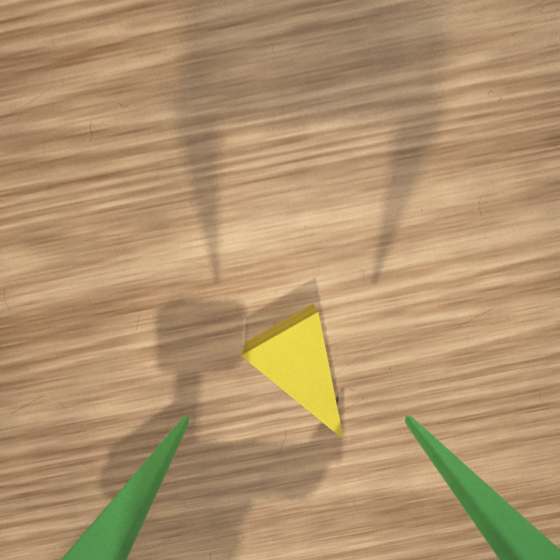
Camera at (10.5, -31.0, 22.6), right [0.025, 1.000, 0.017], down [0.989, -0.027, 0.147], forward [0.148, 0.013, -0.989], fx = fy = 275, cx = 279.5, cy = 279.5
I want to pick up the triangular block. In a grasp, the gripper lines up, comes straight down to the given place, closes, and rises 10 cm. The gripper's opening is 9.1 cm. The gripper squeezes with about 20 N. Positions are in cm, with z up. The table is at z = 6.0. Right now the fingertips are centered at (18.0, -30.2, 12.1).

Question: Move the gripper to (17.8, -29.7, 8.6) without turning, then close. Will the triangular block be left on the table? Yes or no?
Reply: Yes

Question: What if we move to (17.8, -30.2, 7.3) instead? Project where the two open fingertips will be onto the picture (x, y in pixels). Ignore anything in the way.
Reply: (213, 364) and (367, 364)

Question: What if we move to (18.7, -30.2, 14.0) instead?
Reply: (173, 471) and (428, 469)

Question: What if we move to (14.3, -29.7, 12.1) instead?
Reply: (196, 332) and (424, 333)

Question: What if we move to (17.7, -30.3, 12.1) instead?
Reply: (186, 412) and (404, 411)

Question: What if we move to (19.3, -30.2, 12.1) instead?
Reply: (191, 446) and (404, 445)
